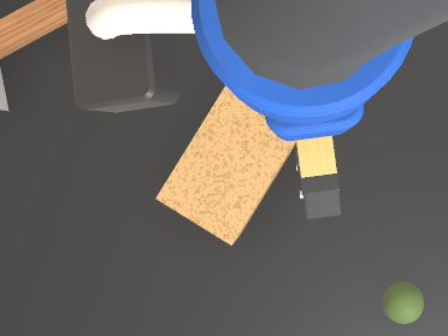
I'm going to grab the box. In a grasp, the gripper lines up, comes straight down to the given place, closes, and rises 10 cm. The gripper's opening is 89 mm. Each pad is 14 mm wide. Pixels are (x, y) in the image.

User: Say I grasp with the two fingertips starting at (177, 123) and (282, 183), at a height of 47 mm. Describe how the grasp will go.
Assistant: It's held firmly, and lifts cleanly.
